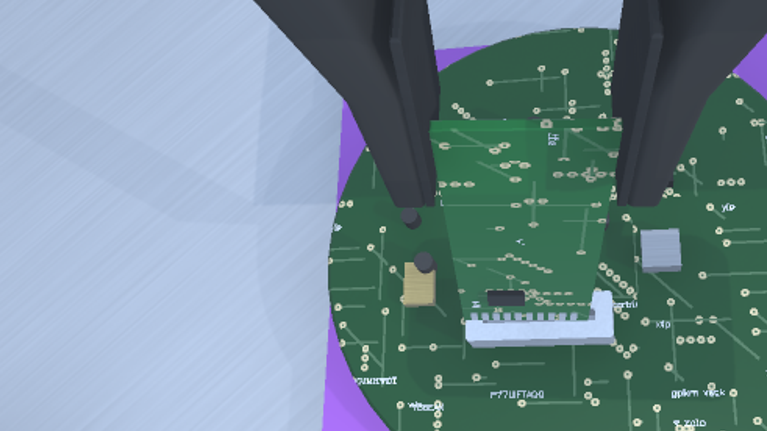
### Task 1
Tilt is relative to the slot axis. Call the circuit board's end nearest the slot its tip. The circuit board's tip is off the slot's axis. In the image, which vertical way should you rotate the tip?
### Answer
Up

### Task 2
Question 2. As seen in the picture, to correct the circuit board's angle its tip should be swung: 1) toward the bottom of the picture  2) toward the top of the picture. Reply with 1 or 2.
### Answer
2

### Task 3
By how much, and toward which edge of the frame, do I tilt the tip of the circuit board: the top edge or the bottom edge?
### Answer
7° toward the top edge

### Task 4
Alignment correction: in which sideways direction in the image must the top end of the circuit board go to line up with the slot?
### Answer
Left

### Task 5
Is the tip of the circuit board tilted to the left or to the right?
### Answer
The tip is tilted to the left.

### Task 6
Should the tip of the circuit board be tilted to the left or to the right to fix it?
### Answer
The tip should be tilted to the right.

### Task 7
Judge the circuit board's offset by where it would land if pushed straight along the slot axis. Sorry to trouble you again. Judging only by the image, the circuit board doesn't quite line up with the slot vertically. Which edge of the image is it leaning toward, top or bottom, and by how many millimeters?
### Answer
Bottom, 5.7 mm
